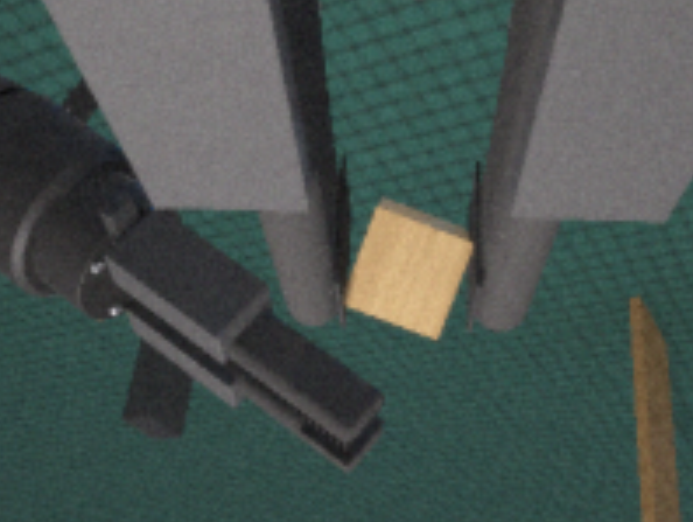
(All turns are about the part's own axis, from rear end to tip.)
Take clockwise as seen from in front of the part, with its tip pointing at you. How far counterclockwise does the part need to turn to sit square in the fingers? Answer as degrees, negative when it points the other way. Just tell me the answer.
-19
